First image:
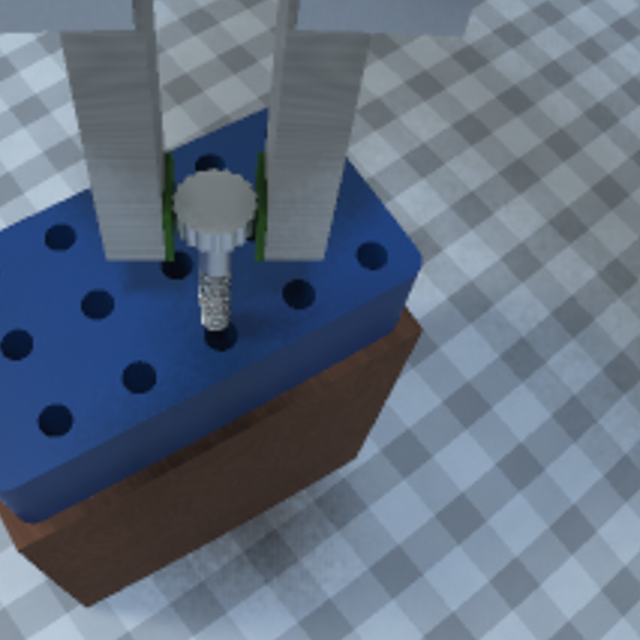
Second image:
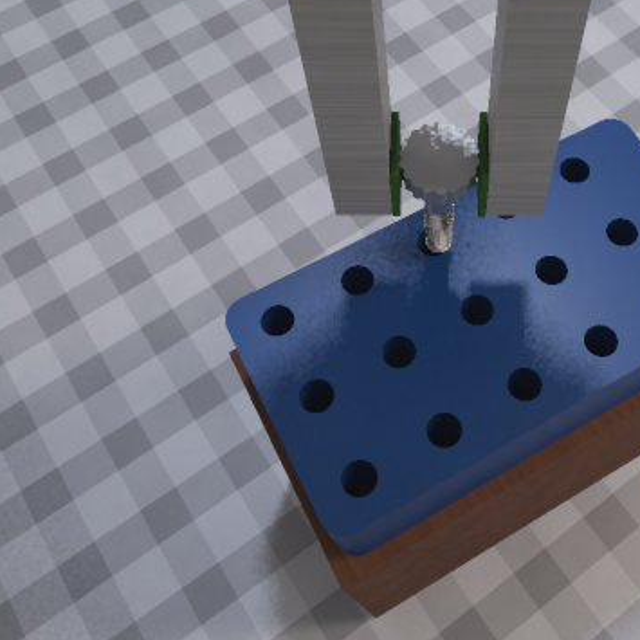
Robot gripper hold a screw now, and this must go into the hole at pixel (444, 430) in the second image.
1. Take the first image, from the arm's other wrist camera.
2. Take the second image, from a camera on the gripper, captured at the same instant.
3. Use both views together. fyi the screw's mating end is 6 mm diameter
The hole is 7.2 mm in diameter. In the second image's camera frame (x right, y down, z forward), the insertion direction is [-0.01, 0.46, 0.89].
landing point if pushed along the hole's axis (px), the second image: (438, 249)
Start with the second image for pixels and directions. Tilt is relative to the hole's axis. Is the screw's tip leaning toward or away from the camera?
It's leaning away from the camera.
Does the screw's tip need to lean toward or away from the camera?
It needs to lean toward the camera.
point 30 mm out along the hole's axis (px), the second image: (445, 383)
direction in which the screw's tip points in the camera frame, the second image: [-0.01, 0.38, 0.92]
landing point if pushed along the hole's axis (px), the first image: (215, 326)
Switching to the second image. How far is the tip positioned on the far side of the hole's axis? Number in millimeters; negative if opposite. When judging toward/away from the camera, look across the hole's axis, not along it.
40.8
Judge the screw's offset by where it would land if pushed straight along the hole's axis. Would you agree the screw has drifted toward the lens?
No
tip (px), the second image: (438, 240)
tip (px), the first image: (215, 318)
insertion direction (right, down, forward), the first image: [-0.01, 0.46, 0.89]
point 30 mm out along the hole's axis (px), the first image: (209, 81)
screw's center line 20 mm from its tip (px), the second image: (439, 202)
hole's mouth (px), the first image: (210, 166)
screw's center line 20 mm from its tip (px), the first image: (215, 263)
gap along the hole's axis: 4.0 mm
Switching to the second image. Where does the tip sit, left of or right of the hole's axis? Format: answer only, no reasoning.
left
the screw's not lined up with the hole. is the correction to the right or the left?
to the right
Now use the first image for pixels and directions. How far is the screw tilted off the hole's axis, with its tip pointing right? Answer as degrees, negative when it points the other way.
0
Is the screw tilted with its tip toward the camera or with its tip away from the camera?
It's tilted 5° with its tip toward the camera.
